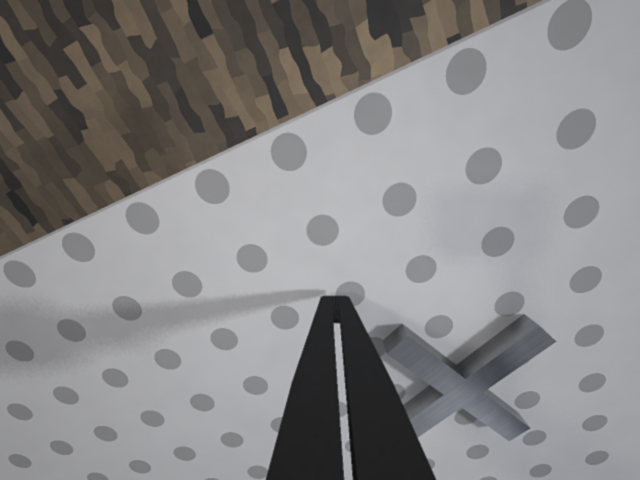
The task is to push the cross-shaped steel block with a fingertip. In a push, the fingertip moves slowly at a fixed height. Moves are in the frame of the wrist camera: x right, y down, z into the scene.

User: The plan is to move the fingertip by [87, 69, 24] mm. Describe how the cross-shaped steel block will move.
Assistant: It slides along with almost no turn.
